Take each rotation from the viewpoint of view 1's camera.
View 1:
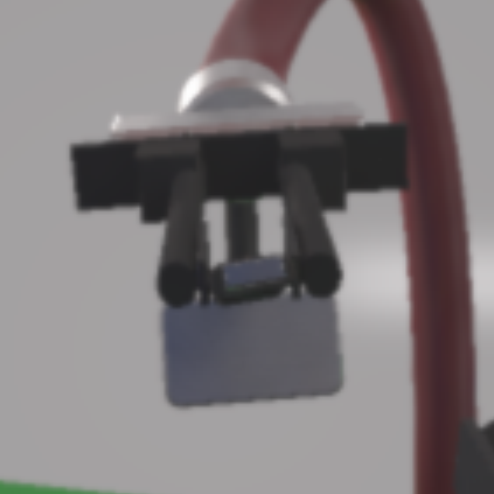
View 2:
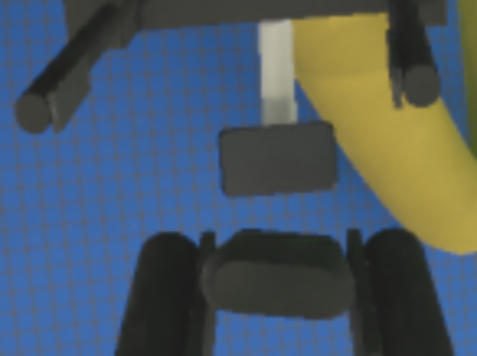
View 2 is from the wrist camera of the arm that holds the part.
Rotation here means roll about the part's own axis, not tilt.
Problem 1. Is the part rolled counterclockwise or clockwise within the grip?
Counterclockwise
